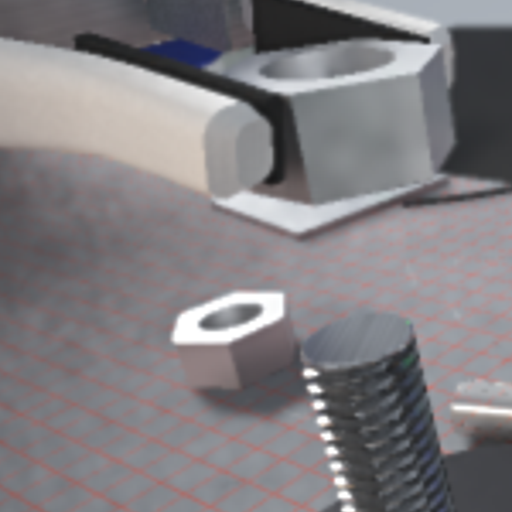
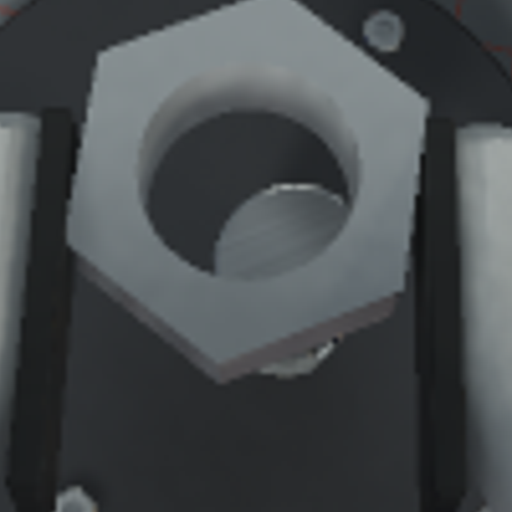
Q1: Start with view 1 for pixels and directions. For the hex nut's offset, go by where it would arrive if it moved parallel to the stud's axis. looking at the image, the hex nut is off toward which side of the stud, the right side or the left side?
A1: the right side

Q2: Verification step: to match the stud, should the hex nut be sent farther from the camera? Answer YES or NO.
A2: NO

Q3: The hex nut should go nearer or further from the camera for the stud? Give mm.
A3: Nearer, 2 mm.

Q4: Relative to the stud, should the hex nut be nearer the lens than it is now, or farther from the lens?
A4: Nearer

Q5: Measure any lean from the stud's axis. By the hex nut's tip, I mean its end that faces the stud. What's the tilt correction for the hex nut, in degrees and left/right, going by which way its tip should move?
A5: 3° right

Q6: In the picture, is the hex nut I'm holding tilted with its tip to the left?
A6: Yes

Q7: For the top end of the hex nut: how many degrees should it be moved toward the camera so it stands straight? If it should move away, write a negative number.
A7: -2°

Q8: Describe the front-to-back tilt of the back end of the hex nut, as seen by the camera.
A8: Leaning toward the camera

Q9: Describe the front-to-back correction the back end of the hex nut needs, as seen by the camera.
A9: Leaning away from the camera
